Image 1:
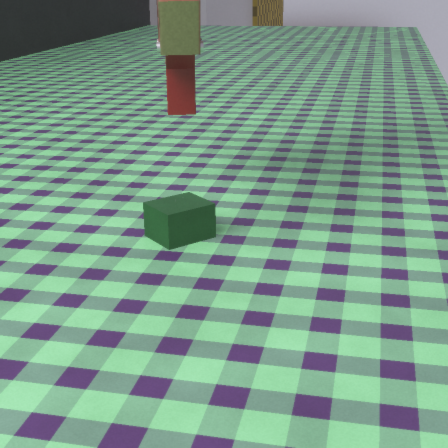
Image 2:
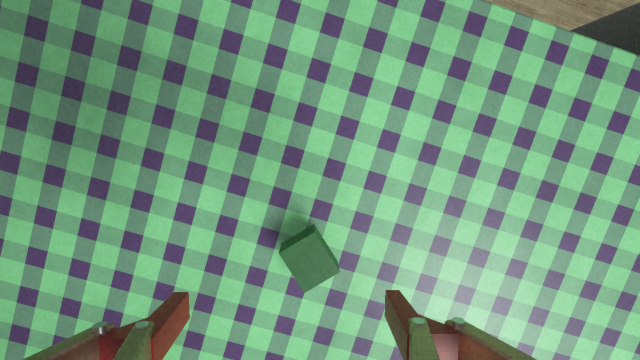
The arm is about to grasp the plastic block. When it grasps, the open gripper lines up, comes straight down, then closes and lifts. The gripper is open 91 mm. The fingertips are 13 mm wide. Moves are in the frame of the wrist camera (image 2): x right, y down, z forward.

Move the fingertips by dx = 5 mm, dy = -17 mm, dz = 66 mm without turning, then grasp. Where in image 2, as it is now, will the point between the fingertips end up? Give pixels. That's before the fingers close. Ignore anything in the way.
[305, 242]

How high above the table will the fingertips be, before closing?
11 mm

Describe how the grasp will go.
It's held firmly, and lifts cleanly.
